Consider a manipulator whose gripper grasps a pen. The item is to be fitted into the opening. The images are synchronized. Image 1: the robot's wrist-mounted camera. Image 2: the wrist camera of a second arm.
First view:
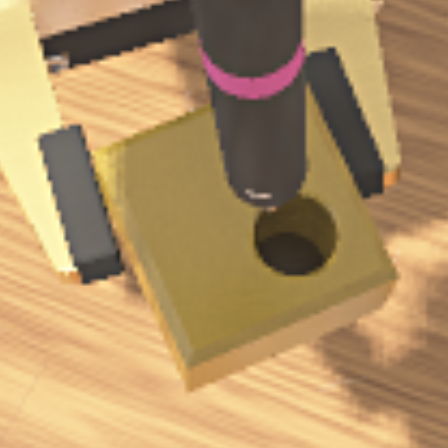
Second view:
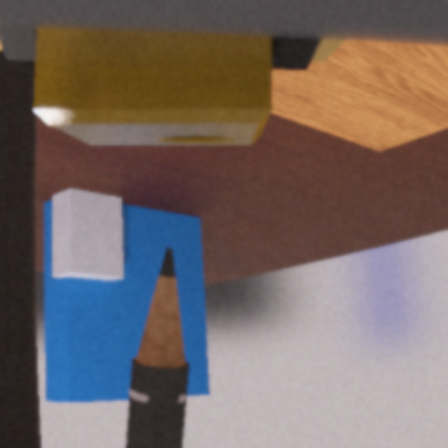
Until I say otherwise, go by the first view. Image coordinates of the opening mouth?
(295, 233)
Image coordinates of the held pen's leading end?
(270, 209)
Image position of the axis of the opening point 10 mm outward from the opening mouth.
(300, 213)
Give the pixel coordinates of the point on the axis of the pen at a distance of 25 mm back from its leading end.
(263, 148)
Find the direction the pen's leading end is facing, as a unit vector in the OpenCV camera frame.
[0.05, 0.38, 0.92]
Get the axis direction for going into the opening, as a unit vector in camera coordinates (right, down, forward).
[-0.02, 0.39, 0.92]
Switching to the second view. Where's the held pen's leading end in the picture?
(169, 247)
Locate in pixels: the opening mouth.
(196, 139)
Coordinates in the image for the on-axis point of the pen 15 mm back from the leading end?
(161, 346)
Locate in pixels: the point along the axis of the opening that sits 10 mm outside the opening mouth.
(196, 206)
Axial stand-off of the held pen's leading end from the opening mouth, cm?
1.61 cm
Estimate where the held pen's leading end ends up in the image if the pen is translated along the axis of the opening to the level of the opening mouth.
(170, 139)
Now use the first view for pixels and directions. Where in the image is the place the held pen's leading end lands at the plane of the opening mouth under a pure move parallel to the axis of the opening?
(265, 242)
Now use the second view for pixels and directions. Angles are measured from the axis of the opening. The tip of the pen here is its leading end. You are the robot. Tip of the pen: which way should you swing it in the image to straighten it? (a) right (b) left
b
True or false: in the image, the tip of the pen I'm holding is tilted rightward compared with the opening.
True
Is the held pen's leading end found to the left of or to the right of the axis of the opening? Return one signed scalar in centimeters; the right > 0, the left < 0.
-0.40
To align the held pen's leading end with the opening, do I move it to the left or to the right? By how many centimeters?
0.40 cm right
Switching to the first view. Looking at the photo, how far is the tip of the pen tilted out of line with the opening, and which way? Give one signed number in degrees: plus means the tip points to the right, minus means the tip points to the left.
4°
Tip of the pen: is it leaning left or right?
Right.
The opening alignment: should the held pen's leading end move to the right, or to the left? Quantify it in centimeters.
0.38 cm right
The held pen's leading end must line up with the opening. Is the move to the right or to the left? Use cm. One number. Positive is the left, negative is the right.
-0.38
